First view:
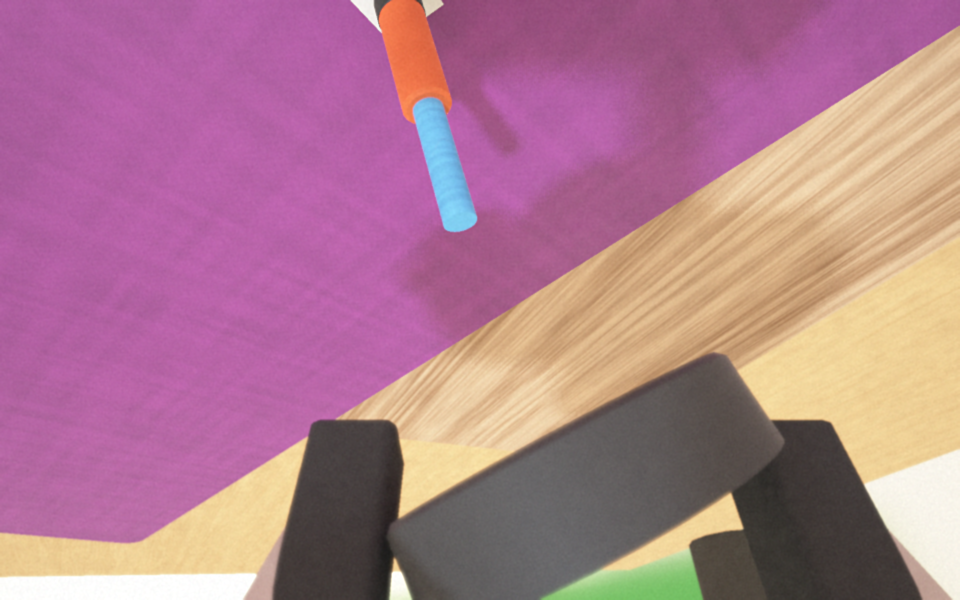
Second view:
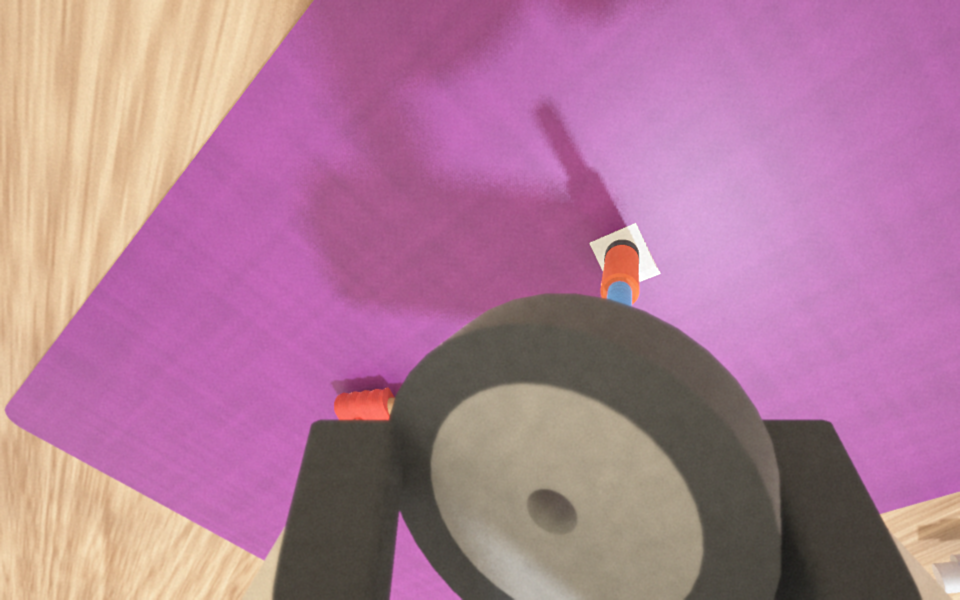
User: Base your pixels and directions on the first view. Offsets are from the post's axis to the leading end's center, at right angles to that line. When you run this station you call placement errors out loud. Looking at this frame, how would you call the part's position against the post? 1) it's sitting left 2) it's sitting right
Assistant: 2
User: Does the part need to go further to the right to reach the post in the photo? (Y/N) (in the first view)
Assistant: N
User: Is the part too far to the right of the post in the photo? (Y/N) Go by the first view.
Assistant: Y
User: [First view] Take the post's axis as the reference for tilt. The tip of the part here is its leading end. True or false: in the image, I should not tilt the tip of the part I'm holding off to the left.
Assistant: True
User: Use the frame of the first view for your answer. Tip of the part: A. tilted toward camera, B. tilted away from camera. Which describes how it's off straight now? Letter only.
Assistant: A
